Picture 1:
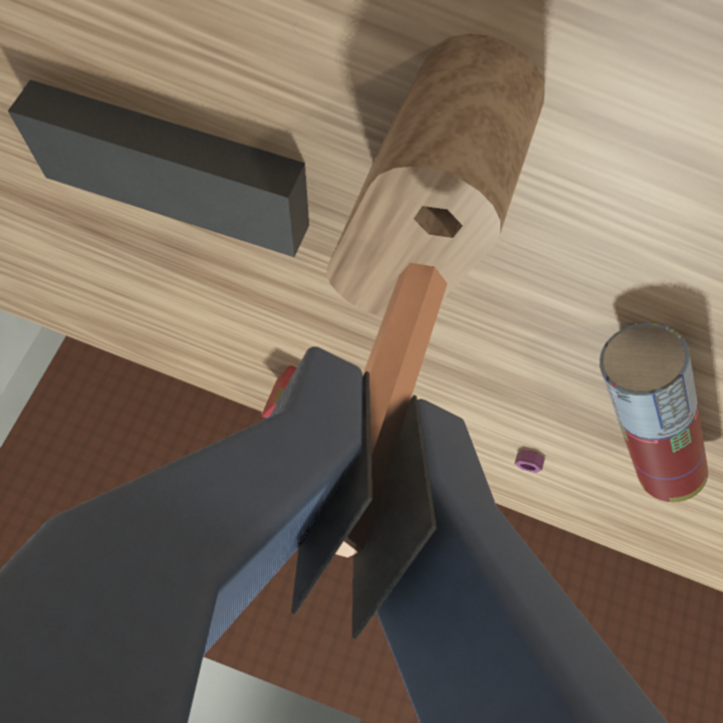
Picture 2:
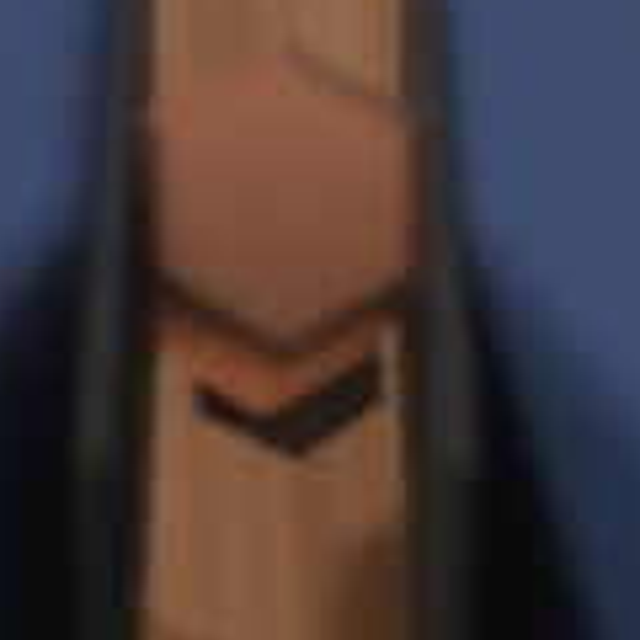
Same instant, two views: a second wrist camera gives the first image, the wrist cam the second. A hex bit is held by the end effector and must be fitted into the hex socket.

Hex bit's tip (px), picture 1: (423, 277)
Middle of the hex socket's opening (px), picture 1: (437, 222)
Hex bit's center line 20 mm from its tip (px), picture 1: (390, 374)
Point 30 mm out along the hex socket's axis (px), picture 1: (381, 371)
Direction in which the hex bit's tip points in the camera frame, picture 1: [0.30, -0.80, 0.52]
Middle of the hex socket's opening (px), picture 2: (288, 351)
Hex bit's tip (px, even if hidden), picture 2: (263, 304)
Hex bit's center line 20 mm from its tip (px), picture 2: (270, 271)
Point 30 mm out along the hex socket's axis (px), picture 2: (291, 186)
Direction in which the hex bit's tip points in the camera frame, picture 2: [-0.02, 0.20, 0.98]
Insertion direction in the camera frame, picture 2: [0.00, 0.34, 0.94]
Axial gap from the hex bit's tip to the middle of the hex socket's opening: 11 mm
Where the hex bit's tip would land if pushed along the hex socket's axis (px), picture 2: (264, 358)
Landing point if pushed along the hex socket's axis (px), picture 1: (443, 224)
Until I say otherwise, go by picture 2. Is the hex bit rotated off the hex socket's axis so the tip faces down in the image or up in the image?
Up
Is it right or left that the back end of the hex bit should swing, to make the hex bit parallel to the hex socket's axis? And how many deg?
1 degree left
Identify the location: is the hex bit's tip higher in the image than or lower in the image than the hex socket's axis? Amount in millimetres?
0 mm
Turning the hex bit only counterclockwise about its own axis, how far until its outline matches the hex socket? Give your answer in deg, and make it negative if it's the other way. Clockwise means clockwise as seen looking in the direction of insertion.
5
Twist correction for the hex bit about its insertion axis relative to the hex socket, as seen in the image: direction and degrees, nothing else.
counterclockwise 5°
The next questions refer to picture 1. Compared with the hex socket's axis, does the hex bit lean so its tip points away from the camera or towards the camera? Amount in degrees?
8 degrees away
